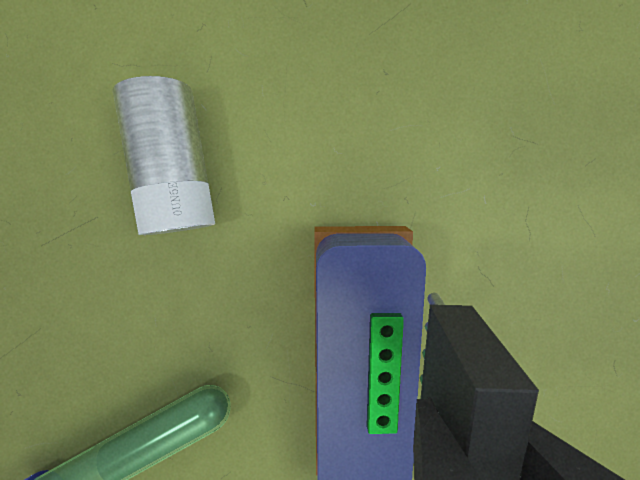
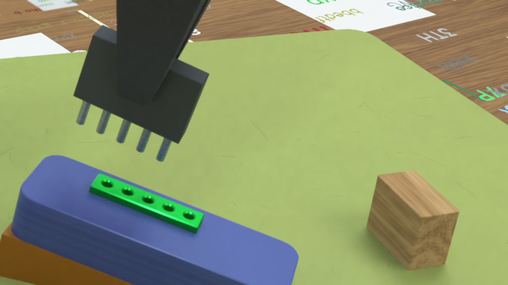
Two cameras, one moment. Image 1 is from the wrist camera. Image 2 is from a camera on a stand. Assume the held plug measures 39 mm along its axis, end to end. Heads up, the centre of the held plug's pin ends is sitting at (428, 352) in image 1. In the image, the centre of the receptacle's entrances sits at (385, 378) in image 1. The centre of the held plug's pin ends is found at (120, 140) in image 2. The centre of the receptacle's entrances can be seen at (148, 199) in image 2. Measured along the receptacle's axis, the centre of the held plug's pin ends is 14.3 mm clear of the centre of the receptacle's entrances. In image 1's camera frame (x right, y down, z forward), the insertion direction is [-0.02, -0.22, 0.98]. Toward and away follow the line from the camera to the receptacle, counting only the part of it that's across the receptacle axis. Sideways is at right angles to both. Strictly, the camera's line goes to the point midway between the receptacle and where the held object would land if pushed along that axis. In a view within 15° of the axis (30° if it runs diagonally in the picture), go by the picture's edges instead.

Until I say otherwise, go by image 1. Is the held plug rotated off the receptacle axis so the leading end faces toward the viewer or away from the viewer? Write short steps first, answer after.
Leading end at (428, 352)
30 mm back along its center line: (468, 449)
If it were straight, that would be at (480, 440)
The difference has a component of 4.8 px away from the viewer
At about 4.51 px/mm, that's 4.8 / 4.51 = 1.1 mm
Its rear end leans asin(1.1 / 30) = 2° that way, so its leading end points toward the viewer
=> toward

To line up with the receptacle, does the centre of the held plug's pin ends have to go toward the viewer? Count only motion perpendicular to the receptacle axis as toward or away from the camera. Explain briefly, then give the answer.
Image 1: leading end at (428, 352), receptacle at (385, 378)
Image 2: leading end at (120, 140), receptacle at (148, 199)
Let g be the gap along the axis, d the offset away from image 1's camera, and s the offset to the right in image 1
s ≈ 14.3 mm
In image 1 it looks -3.0 mm out along the axis: 0.59 g + 0.81 d - 0.08 s = -3.0
In image 2 it looks 17.4 mm out along the axis: 0.83 g + 0.16 d + 0.53 s = 17.4
Solving: g = 14.3 mm, d = -12.7 mm
=> no

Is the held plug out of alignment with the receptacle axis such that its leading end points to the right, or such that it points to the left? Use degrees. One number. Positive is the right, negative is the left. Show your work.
Leading end at (428, 352)
30 mm back along its center line: (468, 449)
If it were straight, that would be at (480, 440)
The difference has a component of 14.1 px to the left
At about 5.5 px/mm, that's 14.1 / 5.5 = 2.6 mm
Its rear end leans asin(2.6 / 30) = 5° that way, so its leading end points to the right
=> 5
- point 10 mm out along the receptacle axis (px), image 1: (392, 399)
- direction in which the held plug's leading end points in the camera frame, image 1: [0.05, -0.29, 0.96]
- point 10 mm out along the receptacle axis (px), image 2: (155, 177)
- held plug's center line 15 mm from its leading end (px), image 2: (132, 108)
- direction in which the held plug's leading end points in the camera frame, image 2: [-0.36, 0.77, 0.53]
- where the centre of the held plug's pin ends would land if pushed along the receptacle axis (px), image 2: (110, 172)
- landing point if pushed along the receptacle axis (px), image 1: (413, 327)
